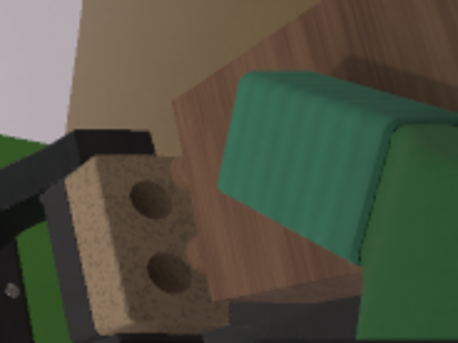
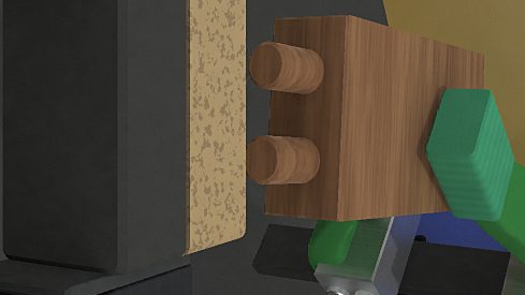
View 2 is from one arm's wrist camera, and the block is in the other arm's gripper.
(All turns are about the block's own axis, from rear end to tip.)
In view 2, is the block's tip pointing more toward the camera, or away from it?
Toward
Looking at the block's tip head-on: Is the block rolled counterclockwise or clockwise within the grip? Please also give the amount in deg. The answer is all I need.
1 degree counterclockwise
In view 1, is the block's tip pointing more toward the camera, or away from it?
Away
